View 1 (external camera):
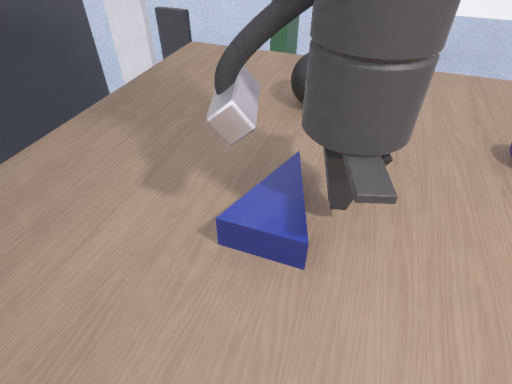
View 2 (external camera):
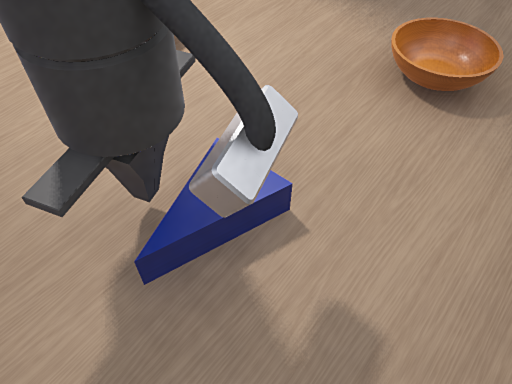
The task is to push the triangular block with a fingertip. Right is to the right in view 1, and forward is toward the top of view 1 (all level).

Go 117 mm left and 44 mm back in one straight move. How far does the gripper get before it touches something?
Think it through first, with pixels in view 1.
Path of the gripper's tip: (336, 205) to (180, 248)
Height above the table: 13 mm to 13 mm
After 21 mm, a finger hits the triangular block at (303, 189).
Answer: About 21 mm
